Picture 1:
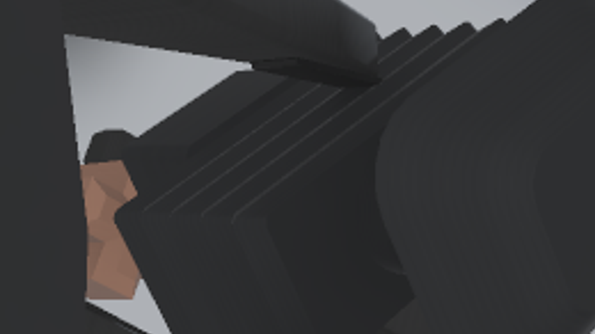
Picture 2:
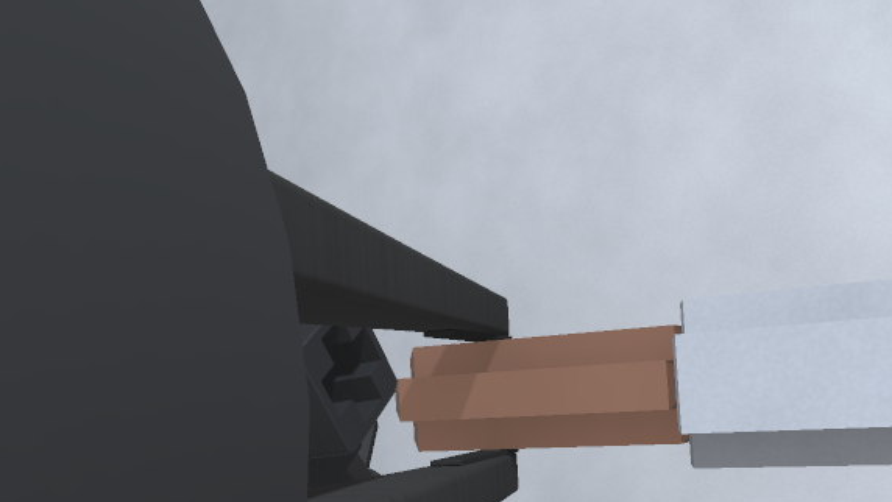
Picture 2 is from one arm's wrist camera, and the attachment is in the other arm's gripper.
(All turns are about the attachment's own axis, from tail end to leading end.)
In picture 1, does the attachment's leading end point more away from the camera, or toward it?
Away
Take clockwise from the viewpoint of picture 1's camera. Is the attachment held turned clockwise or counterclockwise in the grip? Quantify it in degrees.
29° counterclockwise
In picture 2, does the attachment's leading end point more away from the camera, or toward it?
Toward
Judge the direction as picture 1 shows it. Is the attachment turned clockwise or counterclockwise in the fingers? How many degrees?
29° counterclockwise
